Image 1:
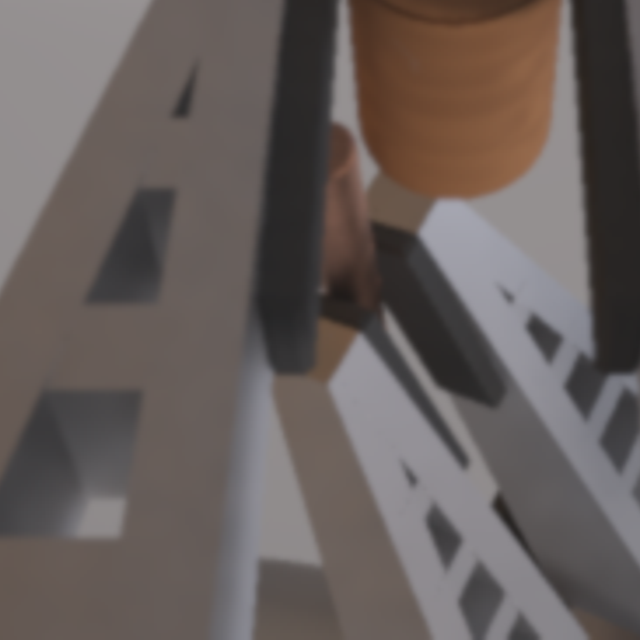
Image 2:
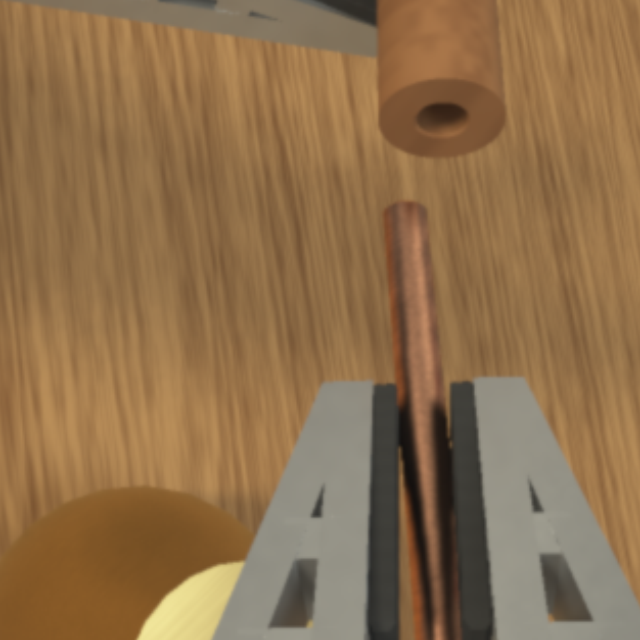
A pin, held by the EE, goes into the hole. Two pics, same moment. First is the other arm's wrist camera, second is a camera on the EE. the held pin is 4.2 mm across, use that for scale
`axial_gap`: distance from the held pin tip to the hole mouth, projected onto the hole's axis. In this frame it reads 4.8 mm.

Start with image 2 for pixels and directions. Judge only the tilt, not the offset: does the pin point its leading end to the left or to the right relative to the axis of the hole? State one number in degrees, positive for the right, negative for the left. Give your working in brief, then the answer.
Leading end at [404, 210]
30 mm back along its center line: [431, 524]
If it were straight, that would be at [411, 525]
The difference has a component of 20.7 px to the right
At about 12.35 px/mm, that's 20.7 / 12.35 = 1.7 mm
Its back end leans asin(1.7 / 30) = 3° that way, so its leading end points to the left
So: -3
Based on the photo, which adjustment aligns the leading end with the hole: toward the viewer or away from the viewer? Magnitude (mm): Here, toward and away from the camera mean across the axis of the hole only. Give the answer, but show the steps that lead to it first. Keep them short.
Image 2: leading end at [404, 210], hole at [442, 120]
Image 1: leading end at [323, 148], hole at [454, 111]
Let g be the gap along the axis, d the offset away from image 2's camera, and s the offset to the right in image 2
s ≈ -3.7 mm
In image 2 it looks 8.2 mm out along the axis: 0.79 g + 0.61 d + 0.02 s = 8.2
In image 1 it looks -8.2 mm across the axis (right is positive): -0.88 d + 0.48 s = -8.2
Solving: g = 4.8 mm, d = 7.3 mm
So: toward, 7.3 mm
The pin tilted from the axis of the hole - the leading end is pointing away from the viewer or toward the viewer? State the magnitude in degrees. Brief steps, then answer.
If it were straight, the pin would be seen about 58° from end-on
It's seen about 58° from end-on
Its back end leans 58 - 58 = 0°
So: 0°
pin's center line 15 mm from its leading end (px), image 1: [342, 243]
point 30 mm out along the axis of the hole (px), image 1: [454, 316]
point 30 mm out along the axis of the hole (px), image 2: [456, 439]
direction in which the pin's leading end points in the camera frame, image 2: [-0.07, -0.90, 0.43]
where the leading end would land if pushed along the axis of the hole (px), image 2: [403, 168]
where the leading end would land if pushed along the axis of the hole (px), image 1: [318, 108]
